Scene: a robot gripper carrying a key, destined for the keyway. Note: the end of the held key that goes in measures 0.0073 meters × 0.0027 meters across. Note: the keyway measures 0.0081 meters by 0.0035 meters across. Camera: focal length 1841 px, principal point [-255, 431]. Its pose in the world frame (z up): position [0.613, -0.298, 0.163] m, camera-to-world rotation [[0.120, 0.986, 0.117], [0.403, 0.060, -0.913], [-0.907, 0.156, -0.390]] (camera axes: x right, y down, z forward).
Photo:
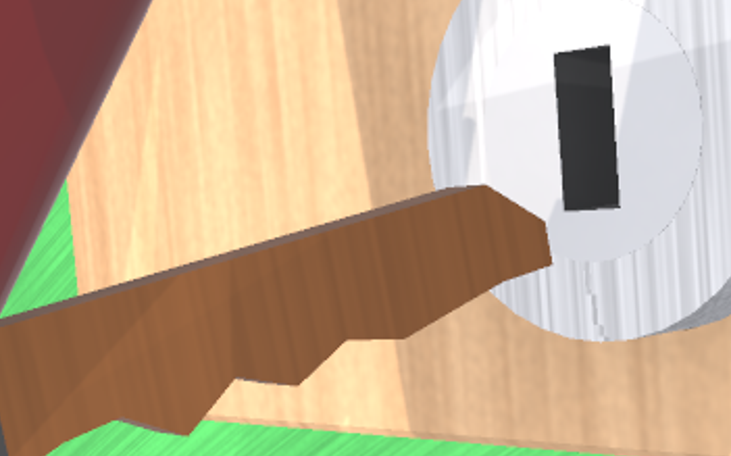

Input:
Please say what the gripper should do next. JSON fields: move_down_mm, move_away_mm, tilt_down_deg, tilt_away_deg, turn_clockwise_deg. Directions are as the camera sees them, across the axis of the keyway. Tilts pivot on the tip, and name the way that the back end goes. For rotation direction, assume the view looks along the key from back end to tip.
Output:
{"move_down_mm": -5.2, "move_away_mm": 0.0, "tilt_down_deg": -7, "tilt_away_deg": -6, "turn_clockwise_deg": 0}
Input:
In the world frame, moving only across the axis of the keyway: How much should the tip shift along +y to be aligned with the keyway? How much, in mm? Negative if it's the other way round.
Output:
-0.3
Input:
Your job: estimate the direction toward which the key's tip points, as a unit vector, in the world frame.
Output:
[-0.13, 0.10, -0.99]
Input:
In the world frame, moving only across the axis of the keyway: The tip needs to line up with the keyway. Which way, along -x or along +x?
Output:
-x
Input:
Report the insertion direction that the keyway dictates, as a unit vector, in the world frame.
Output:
[0.00, 0.00, -1.00]
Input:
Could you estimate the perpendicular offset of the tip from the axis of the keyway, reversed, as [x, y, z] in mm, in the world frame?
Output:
[-5.2, -0.3, 0.0]
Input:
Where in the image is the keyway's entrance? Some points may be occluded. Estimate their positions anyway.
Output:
[586, 129]
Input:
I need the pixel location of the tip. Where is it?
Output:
[528, 243]
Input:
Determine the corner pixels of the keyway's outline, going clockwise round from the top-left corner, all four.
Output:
[553, 53], [610, 44], [620, 208], [564, 211]
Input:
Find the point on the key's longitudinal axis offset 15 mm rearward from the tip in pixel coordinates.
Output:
[274, 322]
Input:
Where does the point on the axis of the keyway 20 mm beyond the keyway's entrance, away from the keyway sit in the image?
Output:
[269, 170]
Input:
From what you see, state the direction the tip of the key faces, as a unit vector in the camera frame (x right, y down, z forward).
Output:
[0.92, -0.28, 0.28]
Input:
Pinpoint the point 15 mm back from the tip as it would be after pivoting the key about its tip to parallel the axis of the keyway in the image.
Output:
[288, 281]
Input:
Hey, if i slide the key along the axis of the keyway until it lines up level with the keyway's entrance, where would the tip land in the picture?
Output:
[598, 232]
